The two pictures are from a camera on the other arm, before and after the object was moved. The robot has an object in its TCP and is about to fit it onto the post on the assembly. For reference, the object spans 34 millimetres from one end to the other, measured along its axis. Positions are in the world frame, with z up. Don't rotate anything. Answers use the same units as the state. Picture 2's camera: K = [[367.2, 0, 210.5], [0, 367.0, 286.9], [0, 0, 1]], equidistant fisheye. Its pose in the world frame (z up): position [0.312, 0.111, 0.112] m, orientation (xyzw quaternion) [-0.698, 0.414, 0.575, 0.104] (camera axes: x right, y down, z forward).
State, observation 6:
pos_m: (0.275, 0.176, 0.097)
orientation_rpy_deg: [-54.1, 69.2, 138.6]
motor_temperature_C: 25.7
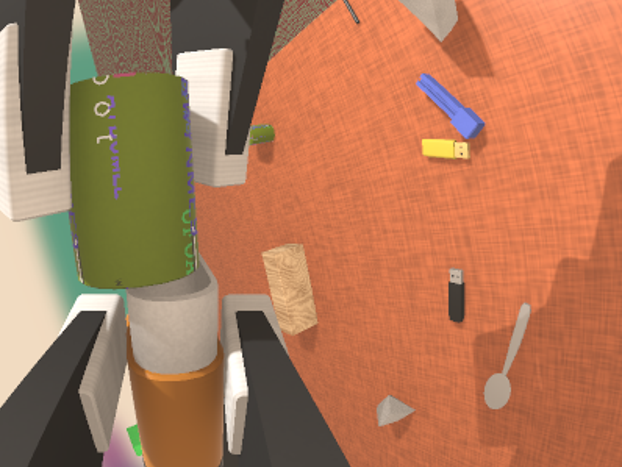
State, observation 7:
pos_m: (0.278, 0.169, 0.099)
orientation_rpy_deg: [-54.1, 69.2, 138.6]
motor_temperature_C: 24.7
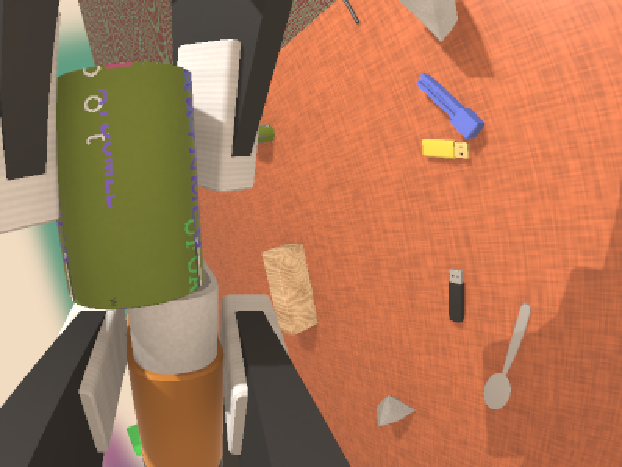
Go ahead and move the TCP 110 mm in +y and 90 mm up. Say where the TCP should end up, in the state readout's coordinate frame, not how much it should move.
(0.278, 0.279, 0.189)
